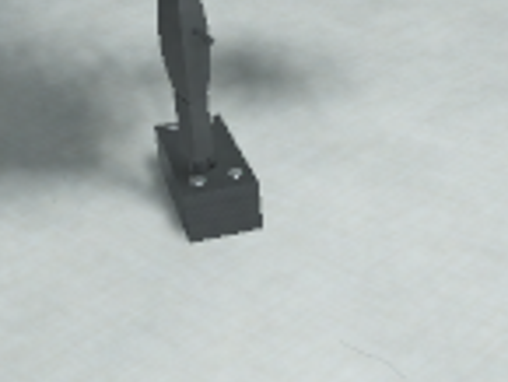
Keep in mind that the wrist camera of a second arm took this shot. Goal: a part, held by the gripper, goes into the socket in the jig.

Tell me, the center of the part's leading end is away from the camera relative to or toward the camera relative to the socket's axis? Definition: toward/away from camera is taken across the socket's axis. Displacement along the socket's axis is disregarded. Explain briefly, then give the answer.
Tip at (199, 170), socket at (204, 167)
Gap along the axis ≈ 3.6 mm
Pushed straight in, it lands at (200, 182)
Its miss has a component of 15.0 px toward the camera
Scale that way ≈ 1.65 px/mm
Offset = 15.0 / 1.65 = 9.1 mm
Final answer: toward
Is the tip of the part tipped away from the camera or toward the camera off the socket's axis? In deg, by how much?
away, 15°
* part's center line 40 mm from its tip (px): (184, 41)
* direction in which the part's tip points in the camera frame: [0.03, 0.80, 0.60]
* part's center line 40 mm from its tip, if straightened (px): (181, 23)
